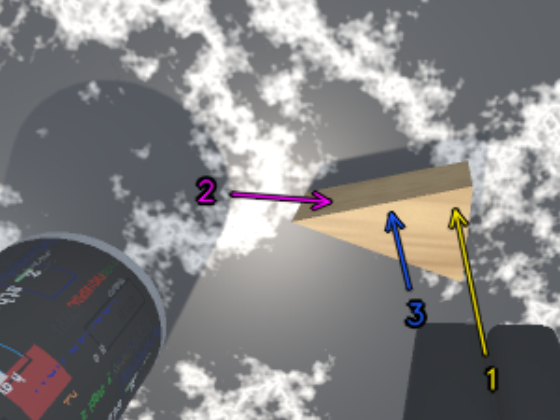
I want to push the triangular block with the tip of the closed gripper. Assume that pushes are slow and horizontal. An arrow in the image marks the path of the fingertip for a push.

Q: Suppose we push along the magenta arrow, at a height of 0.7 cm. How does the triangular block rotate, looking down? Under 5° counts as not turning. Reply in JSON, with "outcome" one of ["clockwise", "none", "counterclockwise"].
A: {"outcome": "none"}
